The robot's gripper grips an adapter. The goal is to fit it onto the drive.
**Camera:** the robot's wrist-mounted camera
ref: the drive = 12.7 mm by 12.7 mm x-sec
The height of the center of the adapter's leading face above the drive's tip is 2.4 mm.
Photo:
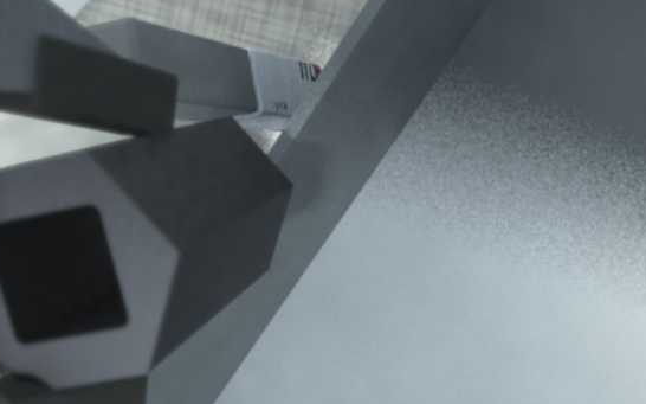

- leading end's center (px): (208, 201)
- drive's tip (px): (101, 63)
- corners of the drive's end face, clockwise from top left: (65, 36), (125, 22), (137, 92), (77, 104)
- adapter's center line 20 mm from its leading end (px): (155, 227)
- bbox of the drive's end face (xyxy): [65, 22, 137, 104]
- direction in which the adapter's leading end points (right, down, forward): [0.14, -0.22, 0.97]
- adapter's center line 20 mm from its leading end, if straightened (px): (138, 208)
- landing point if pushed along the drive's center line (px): (215, 201)
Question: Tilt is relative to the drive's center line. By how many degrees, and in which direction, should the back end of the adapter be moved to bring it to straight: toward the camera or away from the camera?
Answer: 7°, away from the camera
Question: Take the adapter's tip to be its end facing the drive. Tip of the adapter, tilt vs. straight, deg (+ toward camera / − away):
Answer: -7°
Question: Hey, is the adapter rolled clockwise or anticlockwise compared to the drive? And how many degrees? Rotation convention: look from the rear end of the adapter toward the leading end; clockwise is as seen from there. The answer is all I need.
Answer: 2° anticlockwise
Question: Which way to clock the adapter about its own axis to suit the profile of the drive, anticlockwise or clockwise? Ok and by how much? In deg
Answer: 2° clockwise
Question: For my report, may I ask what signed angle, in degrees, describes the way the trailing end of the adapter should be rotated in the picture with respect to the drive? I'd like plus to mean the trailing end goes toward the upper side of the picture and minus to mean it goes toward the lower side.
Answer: +7°
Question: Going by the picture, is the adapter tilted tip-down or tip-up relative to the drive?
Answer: tip-up
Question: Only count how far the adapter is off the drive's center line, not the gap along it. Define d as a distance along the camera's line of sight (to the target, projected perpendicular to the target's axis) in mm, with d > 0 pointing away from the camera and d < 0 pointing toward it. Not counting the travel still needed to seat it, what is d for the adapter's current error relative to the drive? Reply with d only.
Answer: -20.2
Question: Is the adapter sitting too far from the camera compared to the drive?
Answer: No
